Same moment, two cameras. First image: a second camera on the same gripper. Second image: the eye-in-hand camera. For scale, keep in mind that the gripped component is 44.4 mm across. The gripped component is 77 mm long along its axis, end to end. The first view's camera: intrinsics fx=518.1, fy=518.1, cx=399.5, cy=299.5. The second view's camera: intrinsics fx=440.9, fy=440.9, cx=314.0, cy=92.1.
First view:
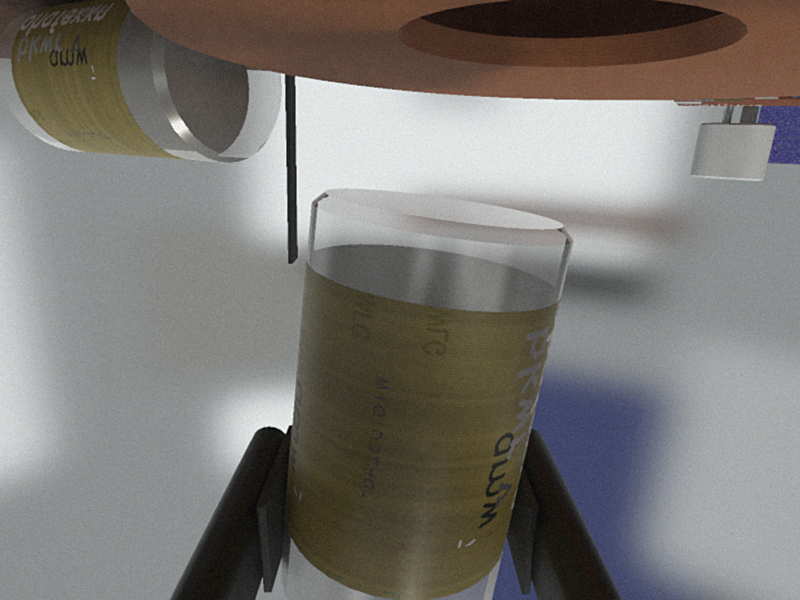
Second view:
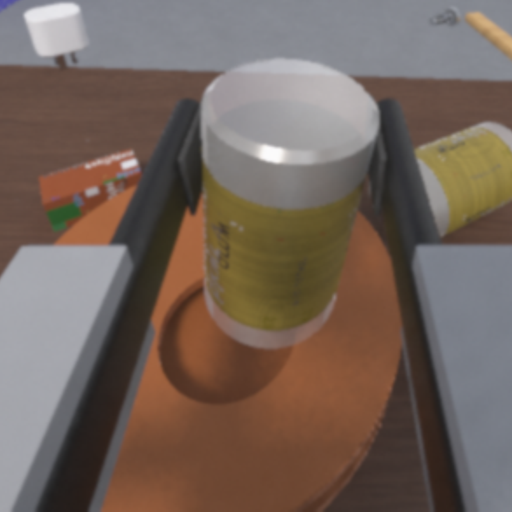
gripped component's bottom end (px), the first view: (443, 206)
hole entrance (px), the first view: (557, 42)
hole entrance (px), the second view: (228, 328)
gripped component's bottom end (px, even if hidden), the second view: (271, 285)
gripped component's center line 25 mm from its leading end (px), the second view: (276, 236)
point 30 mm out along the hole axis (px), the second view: (222, 278)
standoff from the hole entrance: 26 mm
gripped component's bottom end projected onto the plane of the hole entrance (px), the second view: (272, 328)
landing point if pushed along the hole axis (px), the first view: (454, 37)

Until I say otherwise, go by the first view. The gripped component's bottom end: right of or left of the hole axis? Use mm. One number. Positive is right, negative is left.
-16

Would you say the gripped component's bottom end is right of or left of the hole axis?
left

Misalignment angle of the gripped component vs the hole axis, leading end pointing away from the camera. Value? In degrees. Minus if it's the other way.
+1

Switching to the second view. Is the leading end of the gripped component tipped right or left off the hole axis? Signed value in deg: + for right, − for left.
-5

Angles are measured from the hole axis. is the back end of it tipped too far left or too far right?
right
